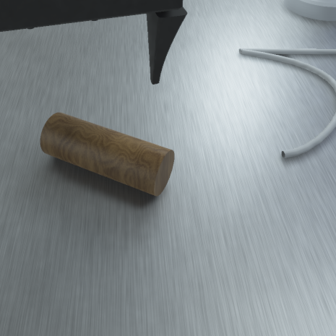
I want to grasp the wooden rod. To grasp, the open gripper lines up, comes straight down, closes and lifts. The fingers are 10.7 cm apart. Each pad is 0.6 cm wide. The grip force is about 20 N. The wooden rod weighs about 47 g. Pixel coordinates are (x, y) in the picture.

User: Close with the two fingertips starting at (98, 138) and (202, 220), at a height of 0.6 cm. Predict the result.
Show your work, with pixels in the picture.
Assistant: Way in: a finger hits the wooden rod at (92, 126).
Answer: A finger hits the wooden rod on the way in.
